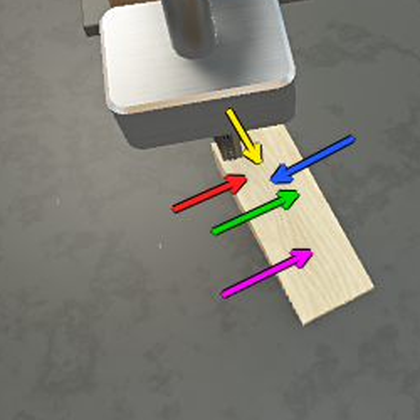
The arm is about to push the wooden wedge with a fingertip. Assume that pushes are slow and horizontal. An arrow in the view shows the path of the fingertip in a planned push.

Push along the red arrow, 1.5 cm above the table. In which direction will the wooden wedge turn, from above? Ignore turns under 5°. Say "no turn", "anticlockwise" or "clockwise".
clockwise
